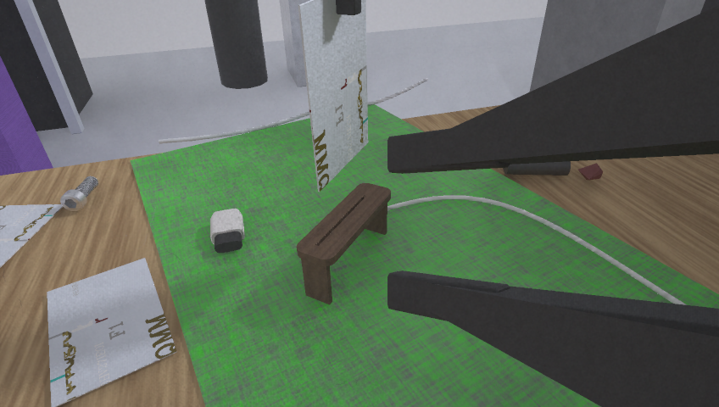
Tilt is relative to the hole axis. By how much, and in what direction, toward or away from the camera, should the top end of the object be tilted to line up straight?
4° away from the camera

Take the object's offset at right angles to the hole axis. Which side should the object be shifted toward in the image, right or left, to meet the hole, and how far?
Left, 2.7 mm

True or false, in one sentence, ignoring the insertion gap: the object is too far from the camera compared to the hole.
True, it is too far from the camera.
